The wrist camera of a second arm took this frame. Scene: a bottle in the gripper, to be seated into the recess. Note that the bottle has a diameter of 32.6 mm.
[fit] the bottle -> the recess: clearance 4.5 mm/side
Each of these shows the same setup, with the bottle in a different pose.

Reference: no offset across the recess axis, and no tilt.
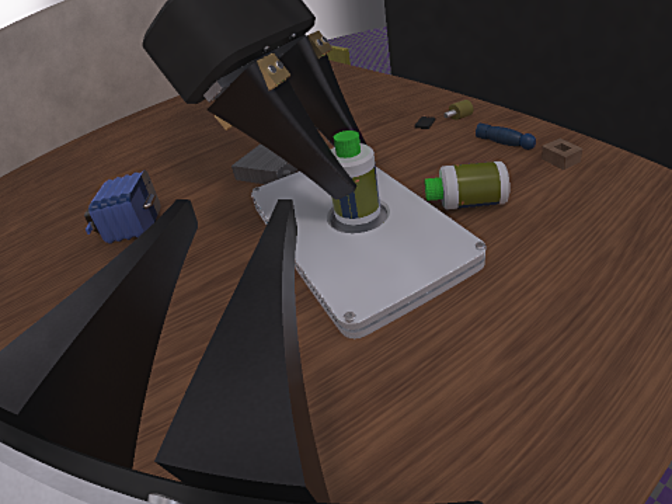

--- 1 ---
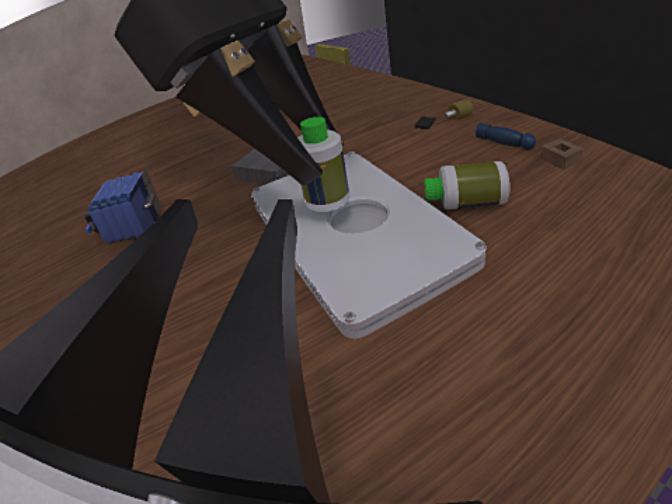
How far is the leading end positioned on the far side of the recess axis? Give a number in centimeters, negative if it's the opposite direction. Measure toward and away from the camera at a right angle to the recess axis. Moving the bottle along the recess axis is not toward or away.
+0.77
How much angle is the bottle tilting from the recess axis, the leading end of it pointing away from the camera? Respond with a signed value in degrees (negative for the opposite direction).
0
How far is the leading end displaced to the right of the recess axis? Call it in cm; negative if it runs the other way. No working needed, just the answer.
-1.96
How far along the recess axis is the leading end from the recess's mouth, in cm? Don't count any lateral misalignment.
1.06 cm

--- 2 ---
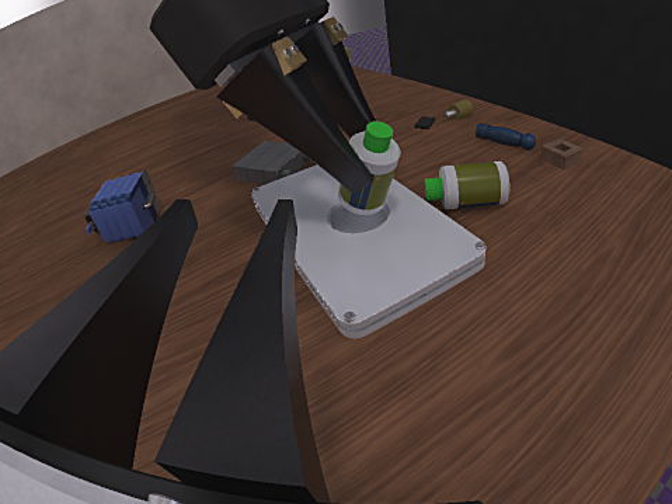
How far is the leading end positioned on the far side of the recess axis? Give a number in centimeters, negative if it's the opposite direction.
-0.13
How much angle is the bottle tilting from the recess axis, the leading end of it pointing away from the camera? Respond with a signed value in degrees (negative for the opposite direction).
+15
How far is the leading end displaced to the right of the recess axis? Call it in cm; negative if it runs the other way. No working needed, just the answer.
+0.34
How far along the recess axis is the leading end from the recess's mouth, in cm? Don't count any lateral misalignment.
1.24 cm

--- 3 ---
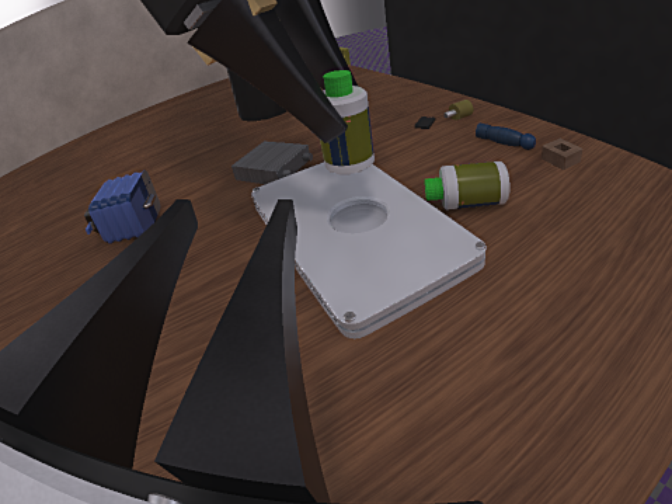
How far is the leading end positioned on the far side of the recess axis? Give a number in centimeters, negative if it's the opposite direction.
-0.33
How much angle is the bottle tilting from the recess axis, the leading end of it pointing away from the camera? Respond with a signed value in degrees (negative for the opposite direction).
0
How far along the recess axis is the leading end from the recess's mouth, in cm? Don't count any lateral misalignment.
4.21 cm
